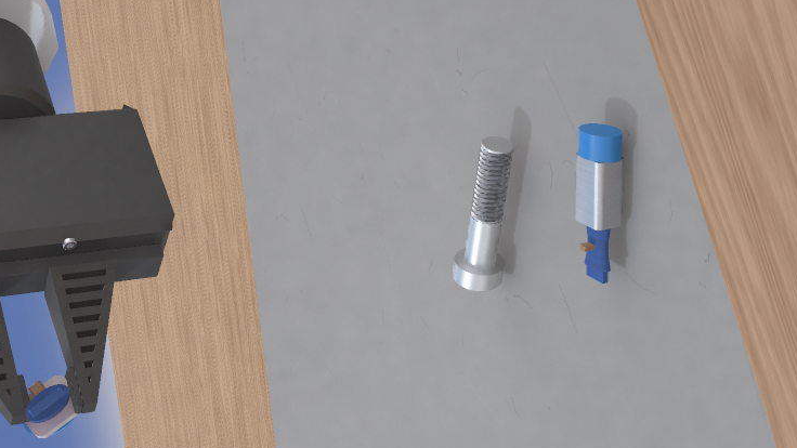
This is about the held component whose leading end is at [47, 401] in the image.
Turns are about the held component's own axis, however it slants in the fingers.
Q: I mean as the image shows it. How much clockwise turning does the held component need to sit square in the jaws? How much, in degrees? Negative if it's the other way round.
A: 27
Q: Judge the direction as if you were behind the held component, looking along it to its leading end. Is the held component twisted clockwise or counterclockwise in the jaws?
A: clockwise
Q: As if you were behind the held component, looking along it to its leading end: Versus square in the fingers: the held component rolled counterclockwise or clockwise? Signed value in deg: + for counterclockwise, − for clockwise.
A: -27
